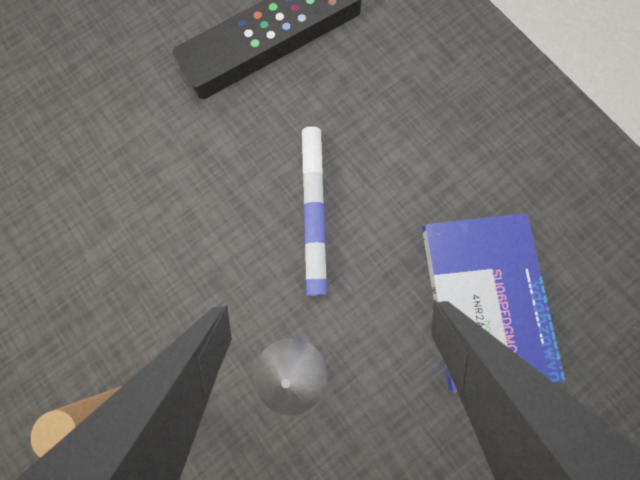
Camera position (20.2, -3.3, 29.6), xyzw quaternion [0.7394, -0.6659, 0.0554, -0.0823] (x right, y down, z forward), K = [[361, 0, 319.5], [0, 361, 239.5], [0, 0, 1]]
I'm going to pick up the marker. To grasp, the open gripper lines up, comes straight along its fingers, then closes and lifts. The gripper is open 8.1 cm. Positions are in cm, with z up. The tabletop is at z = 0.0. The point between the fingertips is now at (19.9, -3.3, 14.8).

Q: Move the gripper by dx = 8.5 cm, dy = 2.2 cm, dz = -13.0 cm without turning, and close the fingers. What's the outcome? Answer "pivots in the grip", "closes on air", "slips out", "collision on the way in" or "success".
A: slips out
